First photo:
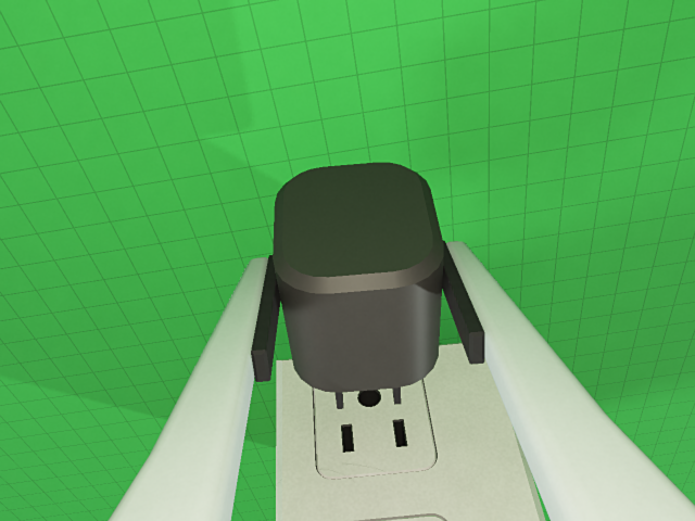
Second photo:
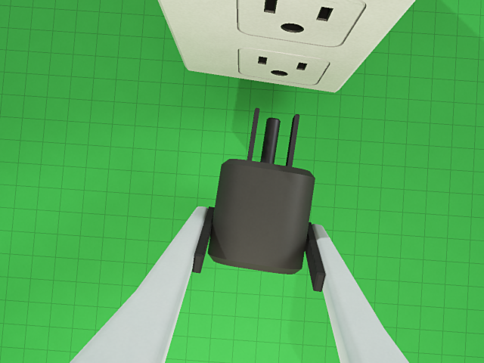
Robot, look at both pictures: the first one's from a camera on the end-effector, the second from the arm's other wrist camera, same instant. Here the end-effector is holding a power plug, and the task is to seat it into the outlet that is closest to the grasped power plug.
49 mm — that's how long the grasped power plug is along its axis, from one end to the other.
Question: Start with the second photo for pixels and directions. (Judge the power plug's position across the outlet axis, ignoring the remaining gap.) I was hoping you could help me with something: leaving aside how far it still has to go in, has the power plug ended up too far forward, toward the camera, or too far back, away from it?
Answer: back
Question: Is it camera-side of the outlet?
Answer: No.
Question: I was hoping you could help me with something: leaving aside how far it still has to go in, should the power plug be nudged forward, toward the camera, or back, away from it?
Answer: forward
